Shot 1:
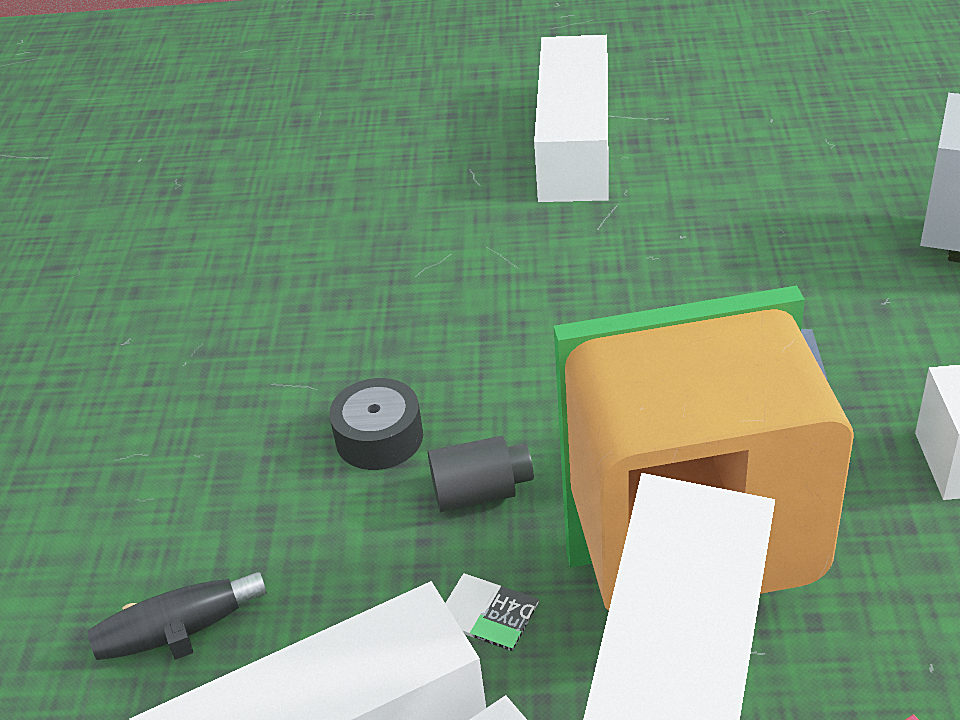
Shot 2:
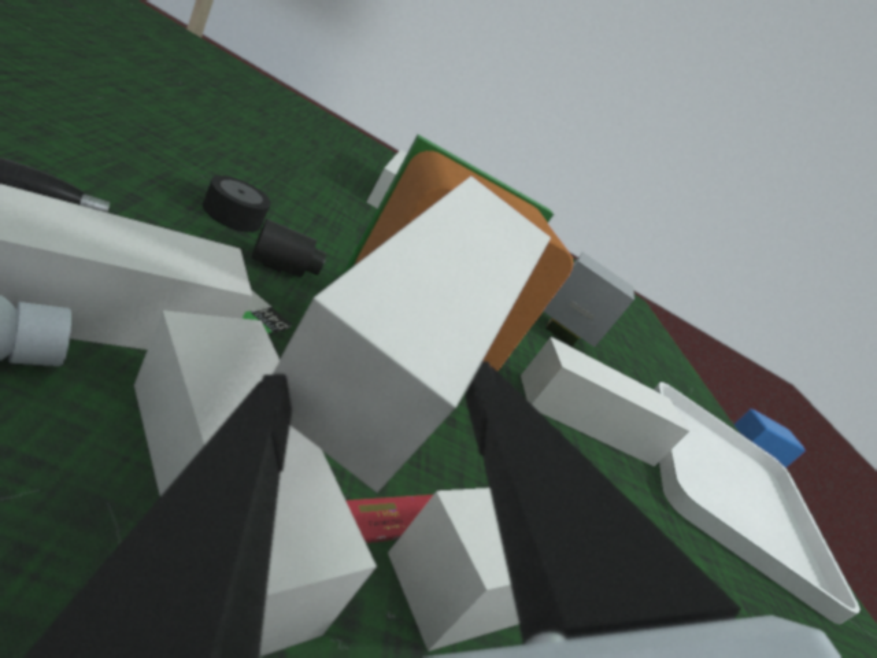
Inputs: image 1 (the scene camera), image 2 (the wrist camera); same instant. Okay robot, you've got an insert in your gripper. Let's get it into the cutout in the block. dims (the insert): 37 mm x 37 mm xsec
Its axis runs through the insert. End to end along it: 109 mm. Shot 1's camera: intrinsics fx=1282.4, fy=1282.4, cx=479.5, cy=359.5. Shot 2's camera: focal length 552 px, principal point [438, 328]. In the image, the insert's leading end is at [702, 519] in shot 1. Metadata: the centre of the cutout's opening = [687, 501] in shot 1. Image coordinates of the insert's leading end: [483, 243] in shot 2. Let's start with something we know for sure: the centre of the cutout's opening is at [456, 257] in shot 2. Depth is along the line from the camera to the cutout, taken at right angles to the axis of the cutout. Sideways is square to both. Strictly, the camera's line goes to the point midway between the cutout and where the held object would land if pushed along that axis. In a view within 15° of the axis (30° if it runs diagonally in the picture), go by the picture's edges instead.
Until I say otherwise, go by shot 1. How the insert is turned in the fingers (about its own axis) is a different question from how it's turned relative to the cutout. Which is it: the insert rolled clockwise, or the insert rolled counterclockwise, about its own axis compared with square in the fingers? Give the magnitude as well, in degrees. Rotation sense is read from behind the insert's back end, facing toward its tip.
31.9° clockwise
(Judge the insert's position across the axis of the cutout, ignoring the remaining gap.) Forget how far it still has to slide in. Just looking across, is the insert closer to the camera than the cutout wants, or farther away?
closer
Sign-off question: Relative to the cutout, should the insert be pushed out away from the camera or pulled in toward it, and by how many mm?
Out away from the camera, 17.5 mm
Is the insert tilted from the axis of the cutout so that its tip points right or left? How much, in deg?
27.2° right
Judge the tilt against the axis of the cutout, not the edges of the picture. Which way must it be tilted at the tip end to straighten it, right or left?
left
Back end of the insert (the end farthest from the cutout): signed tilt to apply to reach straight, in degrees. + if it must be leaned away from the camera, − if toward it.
-3.8°
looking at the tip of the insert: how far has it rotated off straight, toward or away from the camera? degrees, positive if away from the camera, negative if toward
-3.8°
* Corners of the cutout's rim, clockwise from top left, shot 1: [628, 470], [748, 449], [742, 530], [628, 550]
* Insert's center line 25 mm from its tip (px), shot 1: [687, 596]
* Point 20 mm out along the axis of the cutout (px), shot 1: [705, 550]
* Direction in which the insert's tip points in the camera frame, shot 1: [0.27, -0.78, 0.57]
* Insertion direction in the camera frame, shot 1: [-0.16, -0.65, 0.74]
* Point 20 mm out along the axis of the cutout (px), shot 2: [463, 279]
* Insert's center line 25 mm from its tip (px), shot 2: [463, 267]
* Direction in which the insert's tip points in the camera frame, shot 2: [0.35, -0.46, 0.82]
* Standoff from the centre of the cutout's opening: 22.5 mm
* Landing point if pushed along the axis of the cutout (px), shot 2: [473, 221]
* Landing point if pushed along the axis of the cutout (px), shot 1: [681, 463]
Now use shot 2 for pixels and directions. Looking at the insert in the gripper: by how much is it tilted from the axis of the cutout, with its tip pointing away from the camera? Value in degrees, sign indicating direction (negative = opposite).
+14.2
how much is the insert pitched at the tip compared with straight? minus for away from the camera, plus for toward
-14.2°
